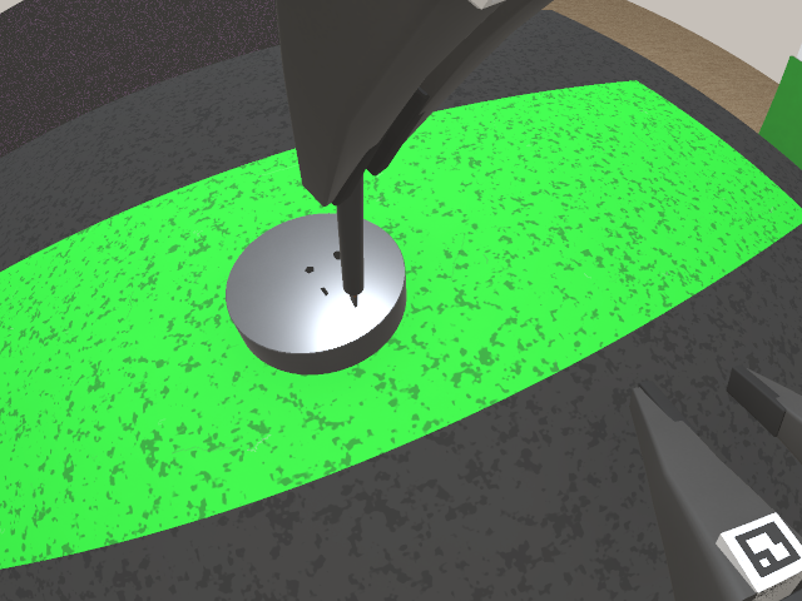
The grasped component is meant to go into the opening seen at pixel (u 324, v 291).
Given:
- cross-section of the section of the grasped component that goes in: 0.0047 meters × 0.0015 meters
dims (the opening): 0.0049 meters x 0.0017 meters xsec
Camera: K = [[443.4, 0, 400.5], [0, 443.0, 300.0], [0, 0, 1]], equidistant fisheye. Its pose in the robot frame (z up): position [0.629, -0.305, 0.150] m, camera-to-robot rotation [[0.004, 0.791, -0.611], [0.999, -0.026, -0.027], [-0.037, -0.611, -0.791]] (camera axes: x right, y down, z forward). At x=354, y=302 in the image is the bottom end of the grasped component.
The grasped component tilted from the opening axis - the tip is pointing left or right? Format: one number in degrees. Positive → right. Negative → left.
-5

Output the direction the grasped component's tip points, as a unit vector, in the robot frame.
[-0.03, -0.09, -1.00]
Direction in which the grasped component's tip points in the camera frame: [-0.05, 0.59, 0.81]
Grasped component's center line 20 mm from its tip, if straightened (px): x=346, y=264

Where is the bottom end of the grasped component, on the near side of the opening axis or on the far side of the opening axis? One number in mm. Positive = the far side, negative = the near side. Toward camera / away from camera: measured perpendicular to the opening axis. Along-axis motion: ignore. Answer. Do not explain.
-17

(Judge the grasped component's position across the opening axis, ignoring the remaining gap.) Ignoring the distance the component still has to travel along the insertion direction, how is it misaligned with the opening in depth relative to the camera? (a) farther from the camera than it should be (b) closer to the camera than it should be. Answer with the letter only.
b

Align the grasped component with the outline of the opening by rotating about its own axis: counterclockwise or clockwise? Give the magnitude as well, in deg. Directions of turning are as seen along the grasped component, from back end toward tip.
Hard to tell from this view: probably between 16° clockwise and 16° counterclockwise. I'd look again from closer, or from another side.

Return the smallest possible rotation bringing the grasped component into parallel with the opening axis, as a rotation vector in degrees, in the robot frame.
[5, -2, 0]
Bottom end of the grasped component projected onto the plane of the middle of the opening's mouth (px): x=357, y=319
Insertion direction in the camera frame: [0.04, 0.61, 0.79]
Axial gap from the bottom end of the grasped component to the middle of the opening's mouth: 11 mm
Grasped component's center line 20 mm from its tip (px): x=352, y=265

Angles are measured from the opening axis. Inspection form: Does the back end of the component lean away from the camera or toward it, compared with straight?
The back end leans 3° toward the camera.

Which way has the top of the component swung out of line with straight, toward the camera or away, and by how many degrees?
Toward the camera, 3°
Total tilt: 6°
